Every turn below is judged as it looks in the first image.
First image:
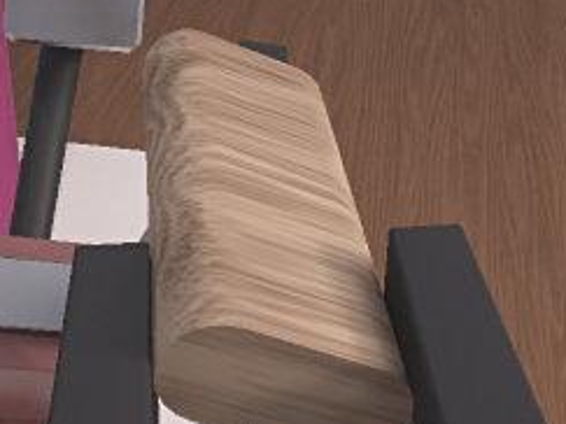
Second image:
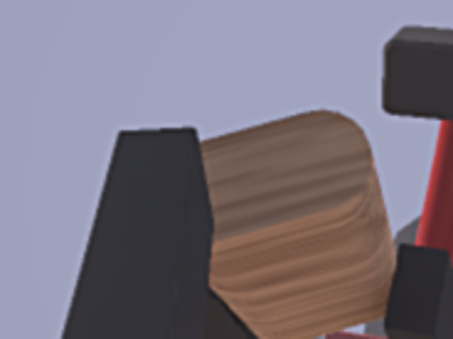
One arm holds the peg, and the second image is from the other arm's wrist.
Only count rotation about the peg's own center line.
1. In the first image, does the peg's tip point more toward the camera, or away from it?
away
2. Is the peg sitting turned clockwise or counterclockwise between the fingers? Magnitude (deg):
25.8° clockwise
